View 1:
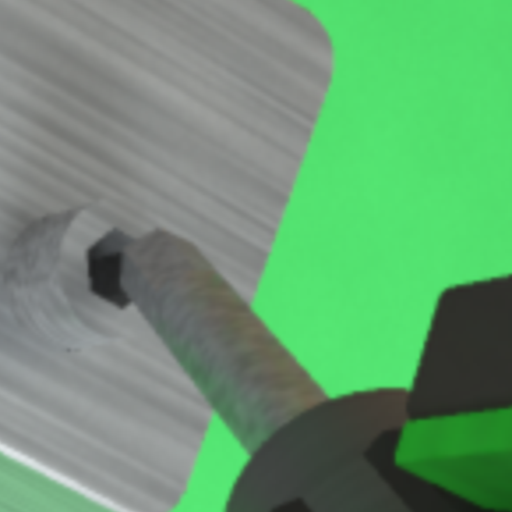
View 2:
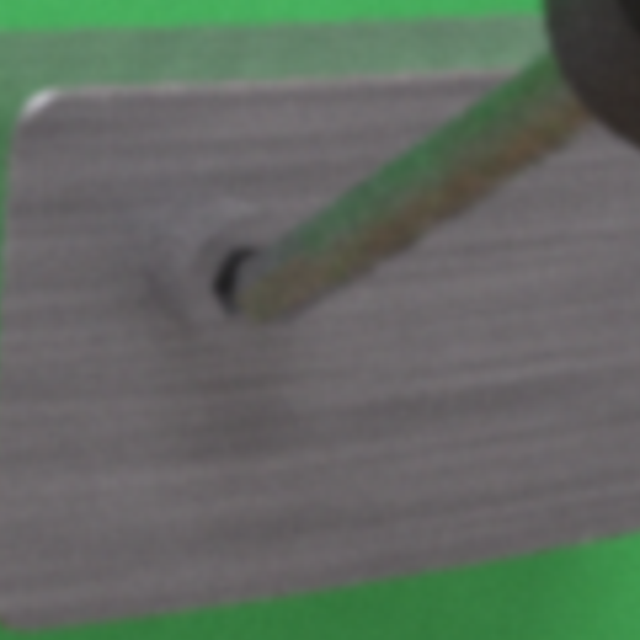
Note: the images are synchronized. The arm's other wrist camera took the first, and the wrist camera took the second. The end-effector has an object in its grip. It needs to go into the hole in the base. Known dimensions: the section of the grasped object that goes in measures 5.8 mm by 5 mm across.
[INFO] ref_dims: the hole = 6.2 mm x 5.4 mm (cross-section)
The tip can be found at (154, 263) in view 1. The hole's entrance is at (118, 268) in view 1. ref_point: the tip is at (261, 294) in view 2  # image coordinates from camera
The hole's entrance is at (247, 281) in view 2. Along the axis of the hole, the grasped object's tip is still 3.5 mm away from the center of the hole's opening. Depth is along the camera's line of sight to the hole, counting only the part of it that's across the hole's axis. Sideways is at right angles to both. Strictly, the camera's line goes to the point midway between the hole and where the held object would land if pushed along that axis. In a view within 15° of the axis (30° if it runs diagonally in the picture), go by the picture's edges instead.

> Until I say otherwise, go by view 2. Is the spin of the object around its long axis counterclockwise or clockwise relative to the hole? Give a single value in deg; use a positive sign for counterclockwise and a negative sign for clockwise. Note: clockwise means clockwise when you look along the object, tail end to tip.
+3

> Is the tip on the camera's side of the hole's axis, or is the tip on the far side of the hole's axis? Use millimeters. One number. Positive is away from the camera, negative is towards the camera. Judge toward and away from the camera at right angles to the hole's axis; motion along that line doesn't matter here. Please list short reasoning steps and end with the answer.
View 2: tip at (261, 294), hole at (247, 281)
View 1: tip at (154, 263), hole at (118, 268)
Let g be the gap along the axis, d the offset away from view 2's camera, and s the offset downward in view 2
s ≈ 0.4 mm
In view 2 it looks 1.5 mm out along the axis: 0.54 g + 0.84 d = 1.5
In view 1 it looks 2.6 mm out along the axis: 0.61 g - 0.31 d + 0.73 s = 2.6
Solving: g = 3.5 mm, d = -0.5 mm
Answer: -0.5

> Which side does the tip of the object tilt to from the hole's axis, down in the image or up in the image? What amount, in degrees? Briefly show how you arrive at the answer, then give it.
Tip at (261, 294)
30 mm back along its center line: (502, 137)
If it were straight, that would be at (485, 413)
The difference has a component of 254.6 px up in the image
At about 15.61 px/mm, that's 254.6 / 15.61 = 16.3 mm
Its tail end leans asin(16.3 / 30) = 33° that way, so its tip points down in the image
Answer: down, 33 deg

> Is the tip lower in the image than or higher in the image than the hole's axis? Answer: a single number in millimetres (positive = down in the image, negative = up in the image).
+0.4

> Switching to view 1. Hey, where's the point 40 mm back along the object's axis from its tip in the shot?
(336, 484)

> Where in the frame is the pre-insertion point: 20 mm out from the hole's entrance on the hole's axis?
(306, 219)

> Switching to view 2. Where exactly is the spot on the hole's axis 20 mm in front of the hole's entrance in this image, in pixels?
(383, 353)

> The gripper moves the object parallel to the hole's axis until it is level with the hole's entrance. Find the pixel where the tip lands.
(240, 283)

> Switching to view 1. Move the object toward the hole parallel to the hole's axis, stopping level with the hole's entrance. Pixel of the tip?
(125, 270)
